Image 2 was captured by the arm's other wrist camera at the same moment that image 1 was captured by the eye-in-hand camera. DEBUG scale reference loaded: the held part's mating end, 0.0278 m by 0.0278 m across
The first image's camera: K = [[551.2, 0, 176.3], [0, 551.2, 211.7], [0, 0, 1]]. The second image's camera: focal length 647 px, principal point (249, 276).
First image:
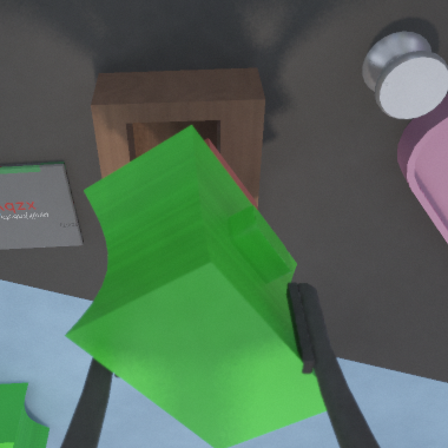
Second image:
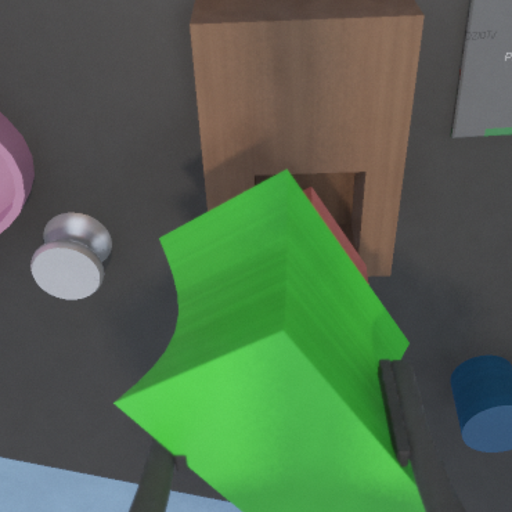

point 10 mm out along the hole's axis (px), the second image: (311, 241)
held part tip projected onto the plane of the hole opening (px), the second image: (289, 216)
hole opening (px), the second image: (309, 219)
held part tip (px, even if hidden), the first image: (192, 190)
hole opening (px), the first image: (175, 161)
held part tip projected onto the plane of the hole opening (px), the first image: (192, 163)
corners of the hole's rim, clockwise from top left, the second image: (254, 175), (365, 171), (358, 259), (257, 262)
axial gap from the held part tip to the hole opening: 14 mm
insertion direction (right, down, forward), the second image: [0.00, -0.64, 0.77]
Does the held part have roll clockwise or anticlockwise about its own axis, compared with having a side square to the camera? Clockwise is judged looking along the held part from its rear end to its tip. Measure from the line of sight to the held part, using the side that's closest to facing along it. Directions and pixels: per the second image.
anticlockwise
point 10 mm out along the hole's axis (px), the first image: (174, 179)
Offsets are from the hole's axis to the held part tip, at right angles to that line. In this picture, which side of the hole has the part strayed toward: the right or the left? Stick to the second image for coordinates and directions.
It has strayed toward the left.
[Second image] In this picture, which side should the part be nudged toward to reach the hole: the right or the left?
It should be nudged toward the right.
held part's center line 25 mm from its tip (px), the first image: (199, 247)
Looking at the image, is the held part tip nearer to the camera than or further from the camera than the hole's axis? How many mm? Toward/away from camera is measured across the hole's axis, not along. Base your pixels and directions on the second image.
2 mm nearer
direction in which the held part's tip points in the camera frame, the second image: [0.06, -0.64, 0.77]
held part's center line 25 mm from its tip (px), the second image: (290, 314)
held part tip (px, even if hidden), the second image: (291, 247)
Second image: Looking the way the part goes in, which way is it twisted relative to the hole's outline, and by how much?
Counterclockwise, 31°
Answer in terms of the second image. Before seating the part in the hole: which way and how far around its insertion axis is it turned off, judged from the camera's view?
counterclockwise 31°
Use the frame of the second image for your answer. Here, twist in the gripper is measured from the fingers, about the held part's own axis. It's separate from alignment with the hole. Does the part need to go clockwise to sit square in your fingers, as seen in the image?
Yes
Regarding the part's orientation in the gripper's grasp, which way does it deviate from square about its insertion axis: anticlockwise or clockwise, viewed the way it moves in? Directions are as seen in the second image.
Anticlockwise
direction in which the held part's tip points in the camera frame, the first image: [-0.05, -0.63, 0.77]
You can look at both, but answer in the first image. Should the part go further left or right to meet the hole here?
left
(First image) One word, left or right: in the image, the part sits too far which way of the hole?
right
